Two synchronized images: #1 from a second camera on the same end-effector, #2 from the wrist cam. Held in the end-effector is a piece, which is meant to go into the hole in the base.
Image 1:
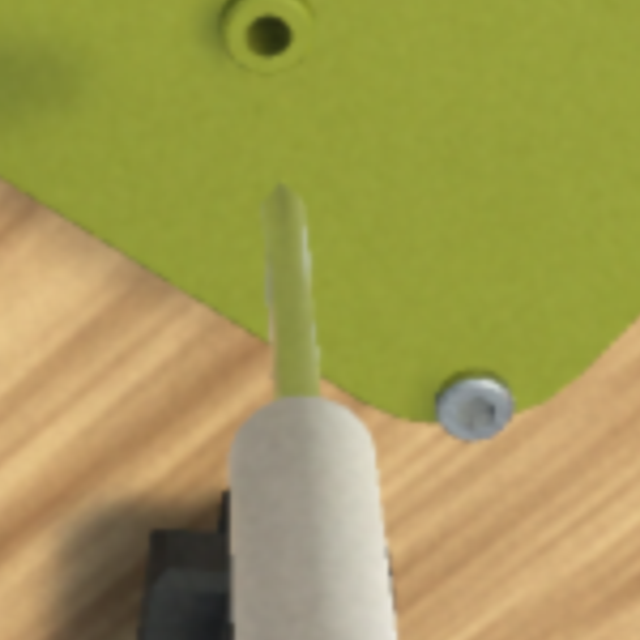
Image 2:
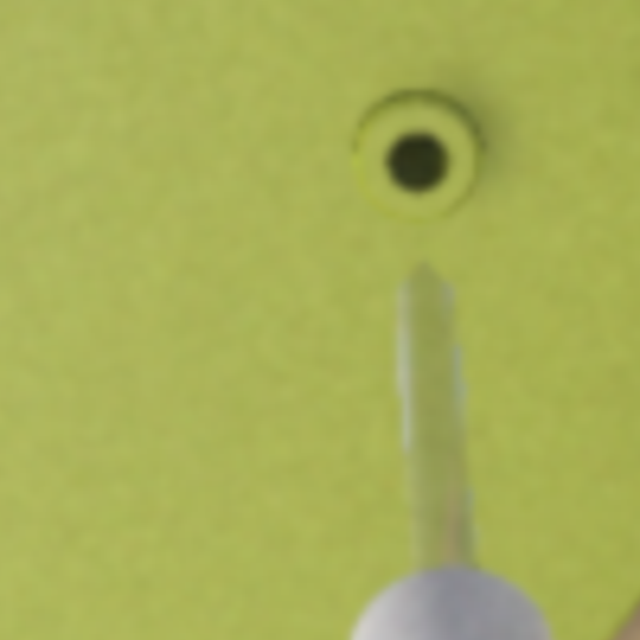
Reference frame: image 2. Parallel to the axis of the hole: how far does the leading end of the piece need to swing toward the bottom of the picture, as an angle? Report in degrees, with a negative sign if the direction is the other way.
9
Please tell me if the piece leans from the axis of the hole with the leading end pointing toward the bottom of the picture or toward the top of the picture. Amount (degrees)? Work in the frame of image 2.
9° up
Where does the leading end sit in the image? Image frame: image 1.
[281, 184]
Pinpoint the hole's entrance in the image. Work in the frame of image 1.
[268, 36]
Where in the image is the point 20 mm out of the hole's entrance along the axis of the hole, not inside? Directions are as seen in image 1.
[282, 187]
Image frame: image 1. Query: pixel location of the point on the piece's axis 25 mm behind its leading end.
[293, 353]
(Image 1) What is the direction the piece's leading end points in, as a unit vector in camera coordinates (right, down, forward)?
[-0.02, -0.40, 0.92]
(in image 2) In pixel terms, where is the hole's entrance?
[417, 162]
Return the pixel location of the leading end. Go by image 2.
[422, 264]
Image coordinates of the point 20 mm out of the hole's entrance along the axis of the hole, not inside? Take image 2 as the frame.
[421, 263]
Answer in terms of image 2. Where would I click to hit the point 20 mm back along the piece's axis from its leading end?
[436, 452]
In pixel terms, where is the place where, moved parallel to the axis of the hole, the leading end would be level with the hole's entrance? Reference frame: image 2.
[418, 163]
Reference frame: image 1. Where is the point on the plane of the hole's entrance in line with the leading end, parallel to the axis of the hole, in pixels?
[267, 35]
